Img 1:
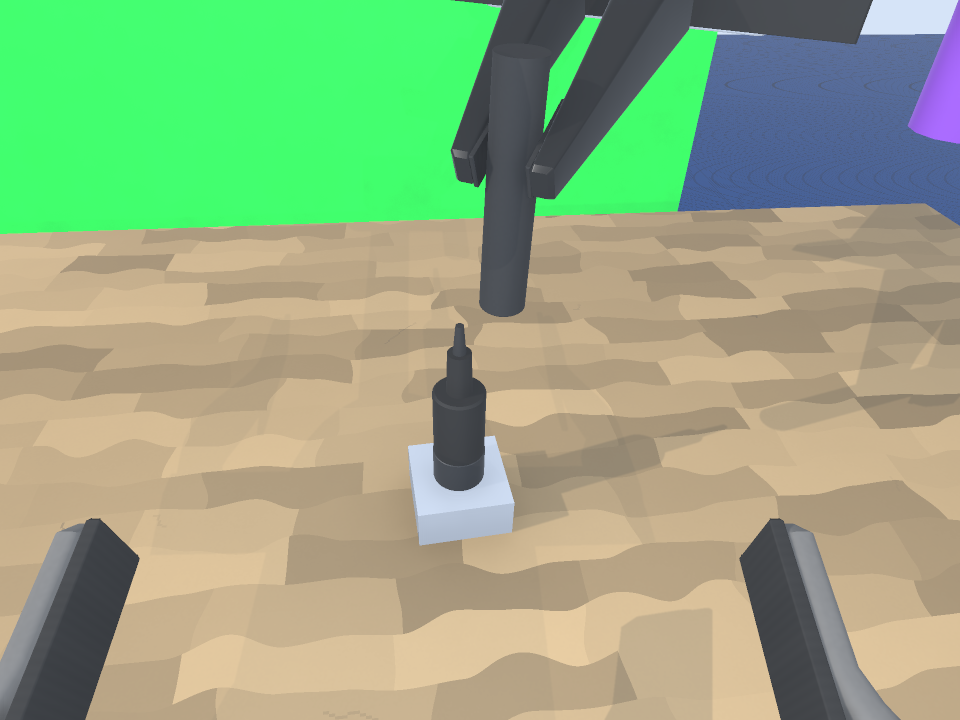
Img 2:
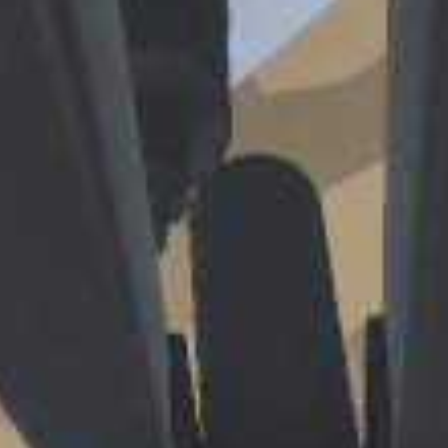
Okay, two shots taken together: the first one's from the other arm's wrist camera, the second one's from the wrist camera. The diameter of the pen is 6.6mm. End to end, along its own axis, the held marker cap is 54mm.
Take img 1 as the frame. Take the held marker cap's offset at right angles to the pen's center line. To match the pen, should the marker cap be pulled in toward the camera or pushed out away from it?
Pulled in
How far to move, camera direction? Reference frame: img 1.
0.9 mm toward the camera.
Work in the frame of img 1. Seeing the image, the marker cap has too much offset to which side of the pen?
The right
